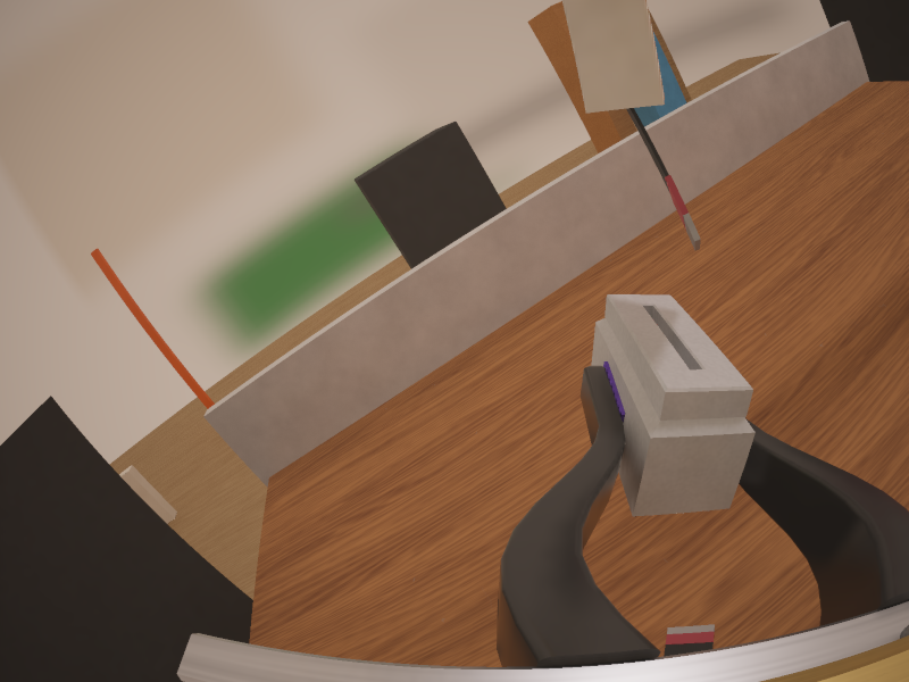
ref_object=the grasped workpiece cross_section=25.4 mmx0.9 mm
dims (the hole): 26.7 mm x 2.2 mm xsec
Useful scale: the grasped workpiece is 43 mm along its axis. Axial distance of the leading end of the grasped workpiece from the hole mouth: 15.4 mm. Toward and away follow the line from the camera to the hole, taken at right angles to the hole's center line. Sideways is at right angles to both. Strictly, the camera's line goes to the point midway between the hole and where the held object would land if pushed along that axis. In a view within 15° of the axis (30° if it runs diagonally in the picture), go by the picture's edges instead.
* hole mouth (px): (669, 332)
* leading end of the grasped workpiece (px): (697, 245)
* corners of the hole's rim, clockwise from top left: (642, 304), (653, 304), (703, 368), (690, 368)
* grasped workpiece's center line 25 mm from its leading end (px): (632, 113)
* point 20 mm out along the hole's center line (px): (684, 217)
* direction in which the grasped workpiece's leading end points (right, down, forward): [0.37, 0.93, -0.07]
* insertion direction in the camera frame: [0.02, 0.91, 0.42]
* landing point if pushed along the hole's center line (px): (685, 332)
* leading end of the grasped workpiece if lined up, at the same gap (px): (681, 244)
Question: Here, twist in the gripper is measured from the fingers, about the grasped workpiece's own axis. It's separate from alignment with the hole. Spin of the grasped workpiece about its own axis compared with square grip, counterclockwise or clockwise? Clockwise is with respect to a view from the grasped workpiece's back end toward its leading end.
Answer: counterclockwise
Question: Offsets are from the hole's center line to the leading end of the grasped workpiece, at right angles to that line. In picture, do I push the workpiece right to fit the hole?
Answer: No
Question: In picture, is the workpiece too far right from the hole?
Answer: Yes
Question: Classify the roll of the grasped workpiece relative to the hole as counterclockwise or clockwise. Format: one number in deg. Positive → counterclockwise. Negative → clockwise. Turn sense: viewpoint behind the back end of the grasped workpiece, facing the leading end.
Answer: -20
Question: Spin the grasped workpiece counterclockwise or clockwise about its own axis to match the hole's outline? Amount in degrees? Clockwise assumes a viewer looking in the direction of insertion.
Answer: counterclockwise, 20 degrees
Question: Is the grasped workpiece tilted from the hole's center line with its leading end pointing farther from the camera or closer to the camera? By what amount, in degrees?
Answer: closer, 17 degrees
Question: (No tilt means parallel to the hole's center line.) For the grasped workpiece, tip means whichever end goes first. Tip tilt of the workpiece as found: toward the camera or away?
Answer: As found, the tip is tilted 17° toward the camera.
